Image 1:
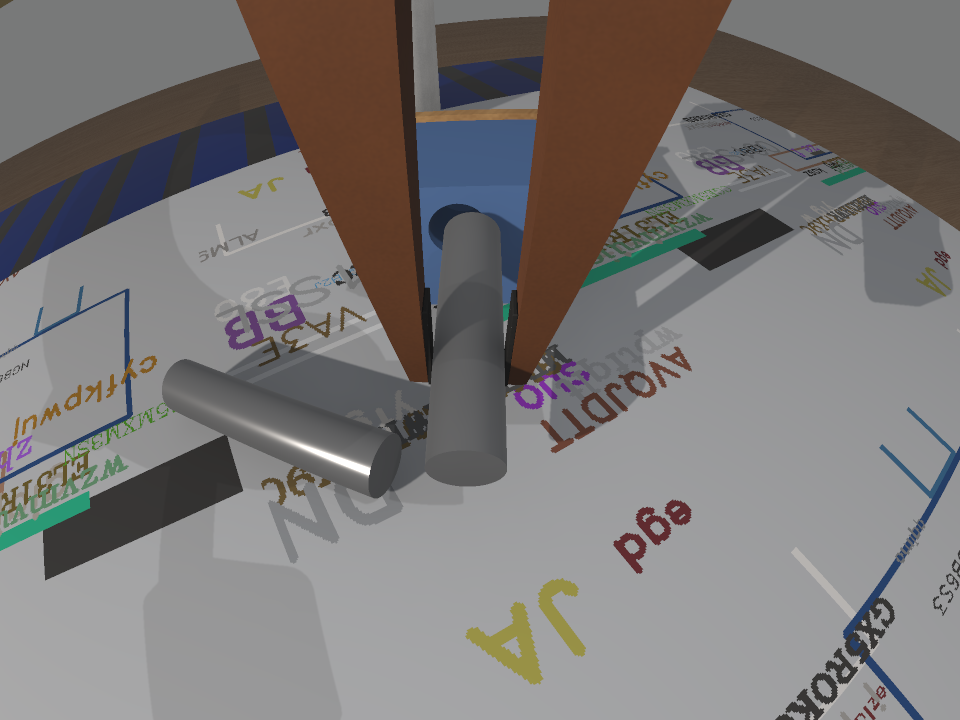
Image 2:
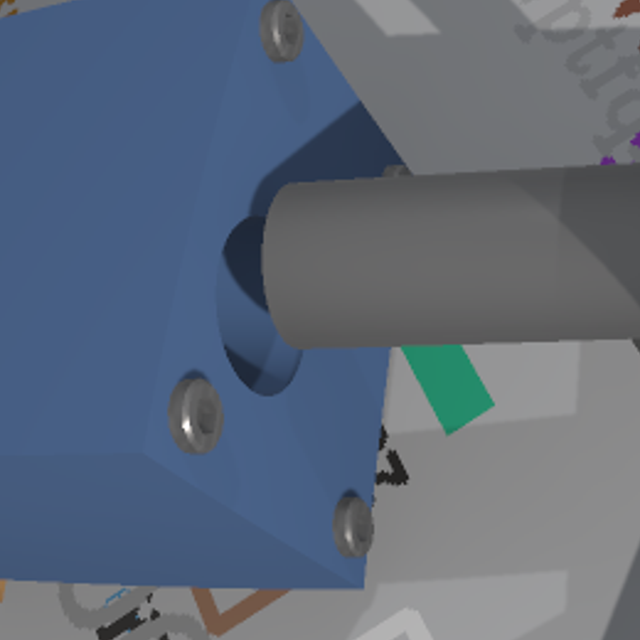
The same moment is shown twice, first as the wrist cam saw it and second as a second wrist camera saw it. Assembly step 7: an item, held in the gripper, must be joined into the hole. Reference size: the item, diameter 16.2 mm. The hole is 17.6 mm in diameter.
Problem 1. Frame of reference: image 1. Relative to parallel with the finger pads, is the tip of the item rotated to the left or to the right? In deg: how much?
0°

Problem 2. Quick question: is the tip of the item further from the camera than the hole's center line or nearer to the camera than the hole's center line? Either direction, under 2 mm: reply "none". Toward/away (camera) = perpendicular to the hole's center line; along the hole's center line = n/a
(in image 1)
none

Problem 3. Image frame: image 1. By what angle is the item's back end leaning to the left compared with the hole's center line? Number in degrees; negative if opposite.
-1

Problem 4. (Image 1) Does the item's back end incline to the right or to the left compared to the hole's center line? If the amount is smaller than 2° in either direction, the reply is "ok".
ok

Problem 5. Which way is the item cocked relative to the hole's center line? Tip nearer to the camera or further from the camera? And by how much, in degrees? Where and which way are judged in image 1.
6° nearer

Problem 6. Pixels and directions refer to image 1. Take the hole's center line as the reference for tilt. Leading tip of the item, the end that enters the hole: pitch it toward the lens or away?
Away

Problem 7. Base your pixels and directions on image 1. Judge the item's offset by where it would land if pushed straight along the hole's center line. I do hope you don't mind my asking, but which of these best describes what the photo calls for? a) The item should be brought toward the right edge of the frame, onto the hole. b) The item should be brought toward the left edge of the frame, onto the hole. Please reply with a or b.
b

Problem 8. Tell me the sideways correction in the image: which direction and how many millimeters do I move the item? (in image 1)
Left, 4.1 mm
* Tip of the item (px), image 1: (472, 235)
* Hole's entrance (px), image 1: (458, 230)
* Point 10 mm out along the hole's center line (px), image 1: (456, 248)
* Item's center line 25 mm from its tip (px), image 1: (470, 296)
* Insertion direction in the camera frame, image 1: [0.02, -0.72, 0.69]
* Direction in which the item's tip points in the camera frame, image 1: [0.01, -0.79, 0.61]
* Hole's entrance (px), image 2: (263, 305)
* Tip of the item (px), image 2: (296, 266)
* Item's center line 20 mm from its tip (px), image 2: (490, 257)
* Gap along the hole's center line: 3.1 mm
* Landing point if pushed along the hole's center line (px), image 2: (270, 268)
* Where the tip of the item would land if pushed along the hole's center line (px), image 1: (472, 229)
